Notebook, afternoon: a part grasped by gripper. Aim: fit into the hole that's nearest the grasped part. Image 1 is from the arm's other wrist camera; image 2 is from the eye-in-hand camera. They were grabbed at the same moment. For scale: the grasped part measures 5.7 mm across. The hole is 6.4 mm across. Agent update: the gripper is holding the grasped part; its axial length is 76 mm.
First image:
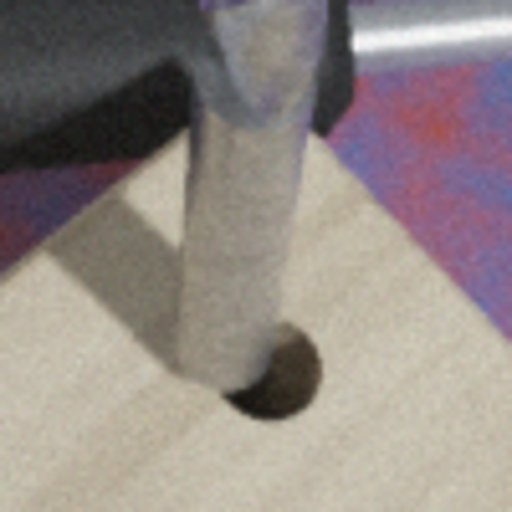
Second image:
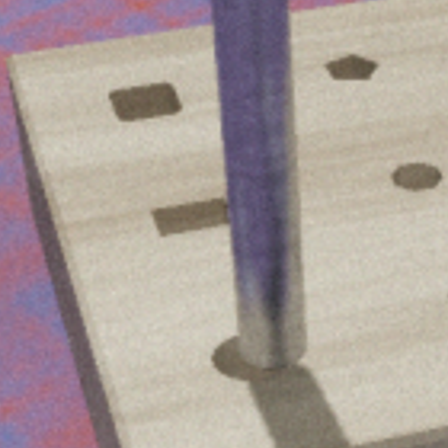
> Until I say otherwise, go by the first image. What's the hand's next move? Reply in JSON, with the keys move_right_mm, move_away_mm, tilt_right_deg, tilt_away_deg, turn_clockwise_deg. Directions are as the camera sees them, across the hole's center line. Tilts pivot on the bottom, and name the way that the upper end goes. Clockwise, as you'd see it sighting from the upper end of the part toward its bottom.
{"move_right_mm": 2.7, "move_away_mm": -0.2, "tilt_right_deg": 0, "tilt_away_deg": 0, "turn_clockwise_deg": 0}
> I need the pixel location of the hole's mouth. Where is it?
[268, 369]
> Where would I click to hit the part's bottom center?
[223, 348]
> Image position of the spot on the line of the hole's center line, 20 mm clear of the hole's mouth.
[289, 223]
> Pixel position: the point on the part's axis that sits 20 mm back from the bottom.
[240, 199]
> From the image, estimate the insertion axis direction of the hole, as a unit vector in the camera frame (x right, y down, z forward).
[-0.16, 0.18, 0.97]
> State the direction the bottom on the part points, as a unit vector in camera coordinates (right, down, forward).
[-0.16, 0.18, 0.97]
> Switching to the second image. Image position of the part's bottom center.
[273, 352]
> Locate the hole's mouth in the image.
[249, 356]
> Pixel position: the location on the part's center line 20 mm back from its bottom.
[259, 143]
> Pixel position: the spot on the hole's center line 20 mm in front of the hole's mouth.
[233, 153]
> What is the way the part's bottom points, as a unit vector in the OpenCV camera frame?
[0.00, 0.77, 0.64]
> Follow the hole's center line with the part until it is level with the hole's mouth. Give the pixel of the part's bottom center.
[274, 368]
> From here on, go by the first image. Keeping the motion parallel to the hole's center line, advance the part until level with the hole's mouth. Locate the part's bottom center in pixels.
[221, 359]
